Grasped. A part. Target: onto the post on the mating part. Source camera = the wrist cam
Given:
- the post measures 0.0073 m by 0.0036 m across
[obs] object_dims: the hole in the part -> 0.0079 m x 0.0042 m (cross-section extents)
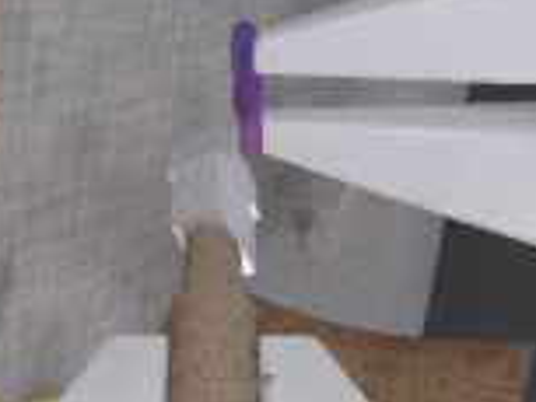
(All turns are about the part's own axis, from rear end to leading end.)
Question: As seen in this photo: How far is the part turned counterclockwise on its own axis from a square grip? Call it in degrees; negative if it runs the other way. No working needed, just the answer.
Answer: 27
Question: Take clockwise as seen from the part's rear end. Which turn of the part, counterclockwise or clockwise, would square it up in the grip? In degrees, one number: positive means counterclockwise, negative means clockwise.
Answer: -27
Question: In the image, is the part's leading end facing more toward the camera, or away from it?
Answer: away
